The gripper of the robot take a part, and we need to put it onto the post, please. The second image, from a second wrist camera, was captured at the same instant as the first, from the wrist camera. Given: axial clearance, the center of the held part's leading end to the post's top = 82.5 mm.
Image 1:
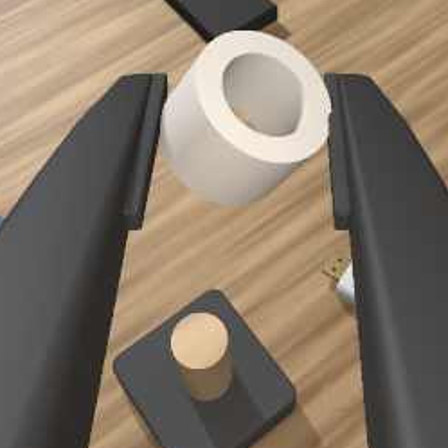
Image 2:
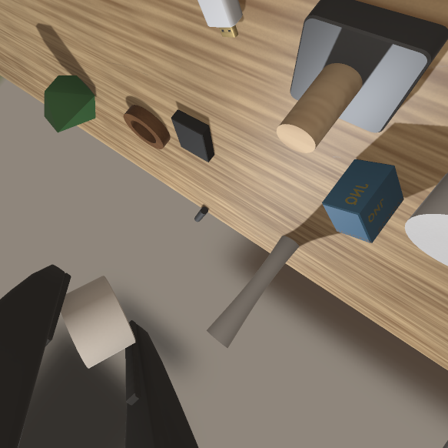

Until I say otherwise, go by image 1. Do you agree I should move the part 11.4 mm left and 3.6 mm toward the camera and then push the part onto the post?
No. Swing the part's tail end 26° left and 9° away from the camera, pivoting on its leading end. Then make that move, and guide it straight on.
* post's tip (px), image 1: [199, 340]
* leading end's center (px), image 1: [223, 141]
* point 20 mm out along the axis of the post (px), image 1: [192, 310]
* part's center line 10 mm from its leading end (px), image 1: [247, 114]
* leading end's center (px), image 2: [119, 308]
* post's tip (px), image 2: [295, 138]
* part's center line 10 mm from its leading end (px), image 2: [92, 322]
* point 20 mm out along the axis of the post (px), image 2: [260, 184]
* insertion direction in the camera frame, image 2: [0.62, -0.78, 0.07]
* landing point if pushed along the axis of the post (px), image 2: [265, 121]
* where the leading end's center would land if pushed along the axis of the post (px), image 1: [241, 317]
